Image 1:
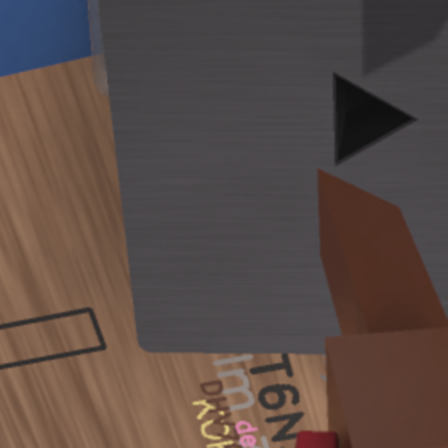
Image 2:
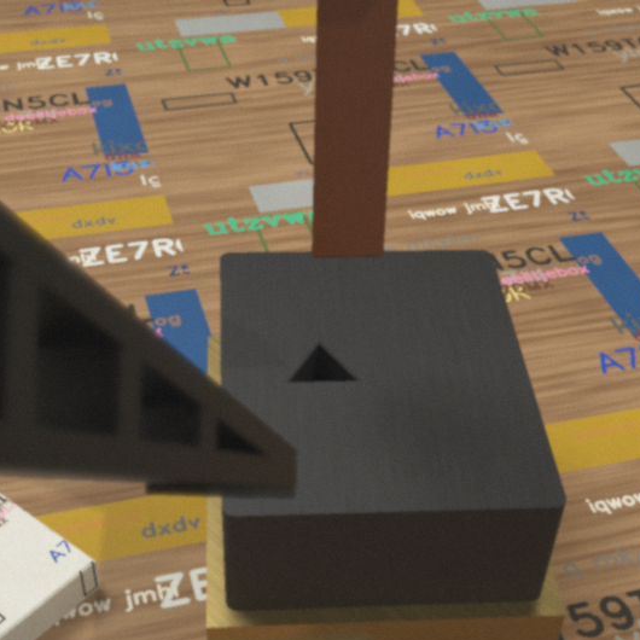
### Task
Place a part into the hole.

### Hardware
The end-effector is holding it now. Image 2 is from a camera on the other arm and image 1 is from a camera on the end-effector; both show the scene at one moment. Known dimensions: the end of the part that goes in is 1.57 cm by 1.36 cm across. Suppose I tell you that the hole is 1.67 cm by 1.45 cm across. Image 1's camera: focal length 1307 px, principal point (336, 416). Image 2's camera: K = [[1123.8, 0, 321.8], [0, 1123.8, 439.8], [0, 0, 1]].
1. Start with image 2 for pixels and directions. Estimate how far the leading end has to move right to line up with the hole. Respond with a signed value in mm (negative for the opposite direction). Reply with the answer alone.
-4.1

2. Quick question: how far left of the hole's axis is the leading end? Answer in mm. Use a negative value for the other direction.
-4.1

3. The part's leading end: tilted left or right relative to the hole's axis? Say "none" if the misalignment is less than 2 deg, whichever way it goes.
none

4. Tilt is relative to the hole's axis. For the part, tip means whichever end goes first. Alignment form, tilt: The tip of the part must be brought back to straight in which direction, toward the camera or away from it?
The tip must be brought back 11° away from the camera.

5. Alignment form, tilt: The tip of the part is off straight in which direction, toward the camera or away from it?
The tip is off straight by 11° toward the camera.
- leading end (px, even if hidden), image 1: (345, 209)
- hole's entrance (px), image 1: (361, 119)
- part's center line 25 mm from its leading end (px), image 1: (366, 271)
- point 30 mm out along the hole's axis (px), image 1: (353, 176)
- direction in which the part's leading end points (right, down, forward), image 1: [-0.12, -0.51, 0.85]
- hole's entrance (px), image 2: (321, 367)
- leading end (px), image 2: (345, 250)
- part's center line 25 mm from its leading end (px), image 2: (349, 138)
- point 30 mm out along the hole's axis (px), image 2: (326, 264)
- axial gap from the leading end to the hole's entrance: 34.6 mm
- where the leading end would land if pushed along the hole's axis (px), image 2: (338, 370)
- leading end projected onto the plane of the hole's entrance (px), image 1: (355, 140)
